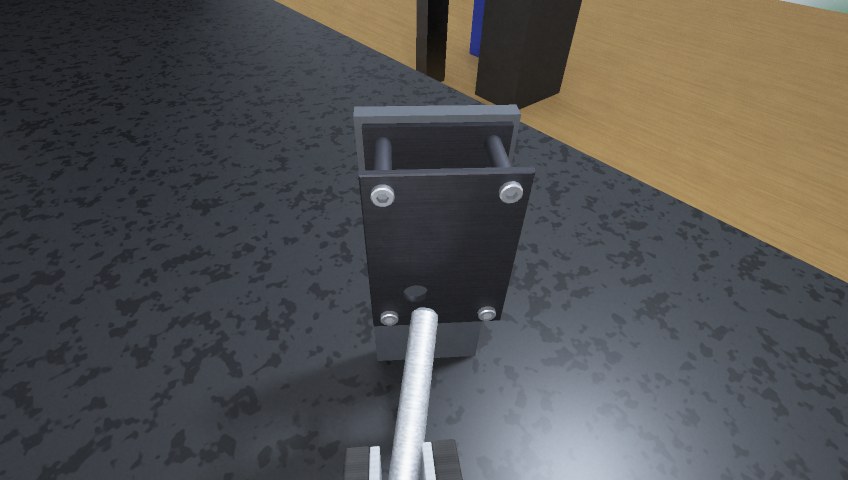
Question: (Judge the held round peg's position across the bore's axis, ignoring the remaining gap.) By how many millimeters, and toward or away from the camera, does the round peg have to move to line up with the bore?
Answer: 4.7 mm away from the camera.
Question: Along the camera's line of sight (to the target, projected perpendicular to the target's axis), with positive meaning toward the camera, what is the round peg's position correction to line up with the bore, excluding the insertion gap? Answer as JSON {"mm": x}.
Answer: {"mm": -4.7}
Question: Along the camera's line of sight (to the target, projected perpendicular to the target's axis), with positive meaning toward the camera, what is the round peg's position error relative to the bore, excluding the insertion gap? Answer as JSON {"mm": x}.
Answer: {"mm": 4.7}
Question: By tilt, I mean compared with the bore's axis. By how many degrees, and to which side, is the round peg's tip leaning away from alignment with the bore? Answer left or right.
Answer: 12 degrees, right
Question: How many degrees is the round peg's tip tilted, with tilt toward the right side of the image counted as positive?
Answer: 12°
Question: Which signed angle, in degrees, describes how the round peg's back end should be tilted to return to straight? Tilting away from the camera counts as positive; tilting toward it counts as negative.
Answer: -18°
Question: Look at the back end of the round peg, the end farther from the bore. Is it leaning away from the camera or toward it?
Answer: Away
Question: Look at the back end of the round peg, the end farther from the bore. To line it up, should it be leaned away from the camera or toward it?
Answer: Toward it
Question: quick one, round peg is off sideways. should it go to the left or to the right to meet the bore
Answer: to the left
